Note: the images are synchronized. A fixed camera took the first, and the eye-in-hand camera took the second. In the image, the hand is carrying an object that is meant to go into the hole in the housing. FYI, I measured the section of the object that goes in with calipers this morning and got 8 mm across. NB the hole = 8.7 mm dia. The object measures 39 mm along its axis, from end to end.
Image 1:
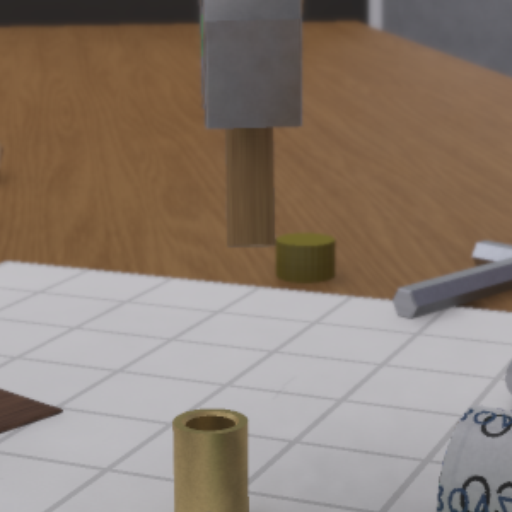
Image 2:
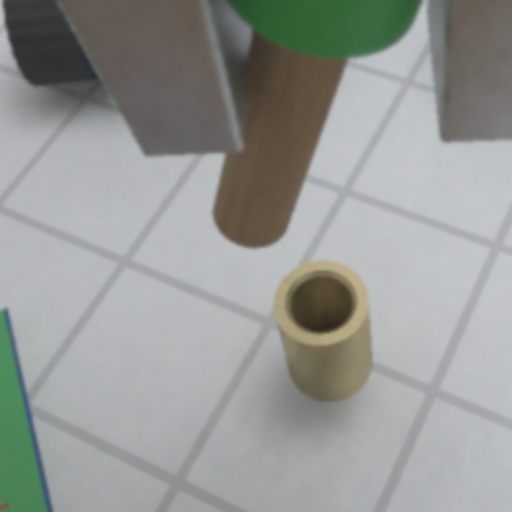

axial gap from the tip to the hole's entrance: 32.0 mm
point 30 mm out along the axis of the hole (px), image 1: (208, 252)
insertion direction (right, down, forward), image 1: [0.00, 0.98, 0.21]
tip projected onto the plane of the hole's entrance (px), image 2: (284, 350)
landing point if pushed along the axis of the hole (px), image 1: (252, 429)
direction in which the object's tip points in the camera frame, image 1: [0.02, 1.00, -0.08]
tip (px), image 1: (251, 246)
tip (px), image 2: (251, 215)
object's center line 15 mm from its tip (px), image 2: (277, 124)

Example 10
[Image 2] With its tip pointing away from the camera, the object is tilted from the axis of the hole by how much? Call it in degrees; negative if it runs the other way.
+4

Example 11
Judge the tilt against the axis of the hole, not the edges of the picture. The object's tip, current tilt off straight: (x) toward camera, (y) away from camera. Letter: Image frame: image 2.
y
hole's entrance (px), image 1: (210, 420)
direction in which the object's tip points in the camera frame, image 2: [-0.23, 0.57, 0.79]

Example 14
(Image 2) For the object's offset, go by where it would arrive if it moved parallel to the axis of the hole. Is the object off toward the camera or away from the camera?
toward the camera

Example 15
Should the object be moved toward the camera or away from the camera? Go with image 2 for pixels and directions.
away from the camera
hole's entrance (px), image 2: (321, 301)

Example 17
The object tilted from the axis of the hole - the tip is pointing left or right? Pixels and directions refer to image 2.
left

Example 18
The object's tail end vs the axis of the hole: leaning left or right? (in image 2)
right
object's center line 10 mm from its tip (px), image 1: (250, 186)
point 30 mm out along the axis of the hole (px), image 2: (300, 169)

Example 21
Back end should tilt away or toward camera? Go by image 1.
toward

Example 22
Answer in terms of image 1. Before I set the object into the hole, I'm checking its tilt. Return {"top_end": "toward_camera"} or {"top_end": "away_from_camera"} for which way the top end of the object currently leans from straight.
{"top_end": "away_from_camera"}
